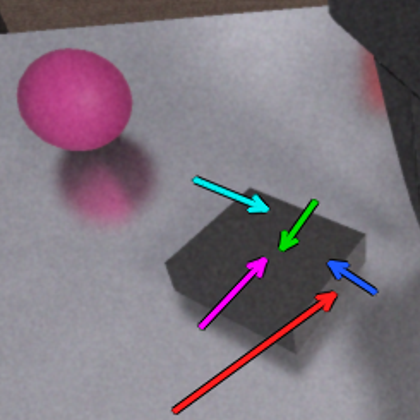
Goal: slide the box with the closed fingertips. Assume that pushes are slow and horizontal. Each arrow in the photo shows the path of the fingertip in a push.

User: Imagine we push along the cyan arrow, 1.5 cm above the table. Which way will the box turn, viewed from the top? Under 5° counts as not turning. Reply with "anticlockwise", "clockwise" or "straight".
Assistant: clockwise
